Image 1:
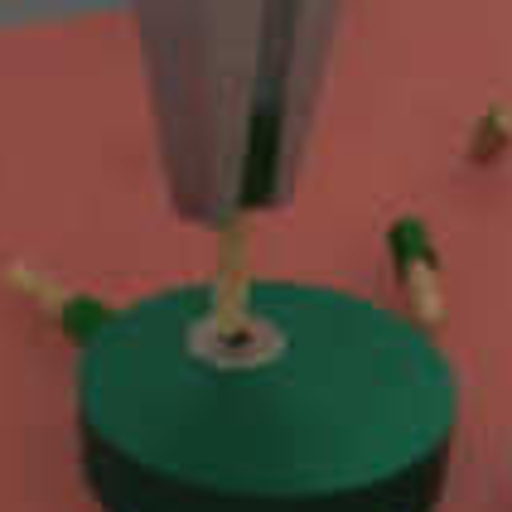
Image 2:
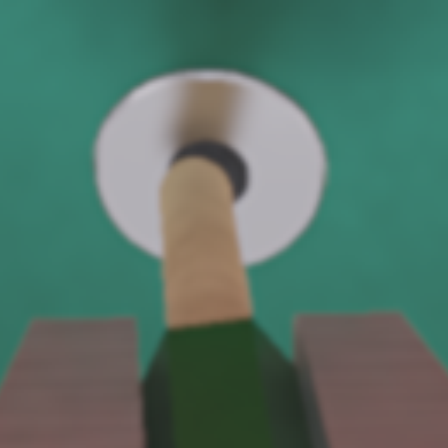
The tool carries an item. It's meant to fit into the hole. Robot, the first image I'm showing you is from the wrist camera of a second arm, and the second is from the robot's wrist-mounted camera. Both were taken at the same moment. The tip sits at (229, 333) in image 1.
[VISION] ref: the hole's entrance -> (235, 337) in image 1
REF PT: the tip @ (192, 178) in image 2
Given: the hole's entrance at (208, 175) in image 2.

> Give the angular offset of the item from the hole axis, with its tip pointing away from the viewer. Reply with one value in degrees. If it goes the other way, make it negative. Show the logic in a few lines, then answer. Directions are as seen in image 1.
If it were straight, the item would be seen about 58° from end-on
It's seen about 66° from end-on
Its rear end leans 66 - 58 = 8° away from the viewer, so its tip points toward the viewer
Answer: -8

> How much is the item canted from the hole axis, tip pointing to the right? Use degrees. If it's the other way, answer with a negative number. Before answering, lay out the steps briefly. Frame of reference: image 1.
Tip at (229, 333)
20 mm back along its center line: (232, 243)
If it were straight, that would be at (232, 249)
The difference has a component of 0.0 px to the right
At about 4.99 px/mm, that's 0.0 / 4.99 = 0.0 mm
Its rear end leans asin(0.0 / 20) = 0° that way
Answer: 0

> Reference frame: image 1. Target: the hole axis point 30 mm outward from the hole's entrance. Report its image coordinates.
(240, 208)

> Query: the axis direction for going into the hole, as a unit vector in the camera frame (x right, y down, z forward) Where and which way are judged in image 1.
[0.01, 0.86, 0.52]

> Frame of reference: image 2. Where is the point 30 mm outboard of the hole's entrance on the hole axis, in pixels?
(189, 422)

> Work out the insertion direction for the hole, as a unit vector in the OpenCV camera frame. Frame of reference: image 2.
[0.10, -0.37, 0.92]

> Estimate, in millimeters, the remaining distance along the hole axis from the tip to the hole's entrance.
1.4 mm

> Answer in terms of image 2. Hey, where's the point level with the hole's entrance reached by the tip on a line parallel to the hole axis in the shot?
(193, 169)

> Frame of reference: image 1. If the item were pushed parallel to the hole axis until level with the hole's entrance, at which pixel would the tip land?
(228, 339)

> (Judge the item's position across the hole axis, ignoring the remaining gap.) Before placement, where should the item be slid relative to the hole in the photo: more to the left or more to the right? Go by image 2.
It should be slid more to the right.

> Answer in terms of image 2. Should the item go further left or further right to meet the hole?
right
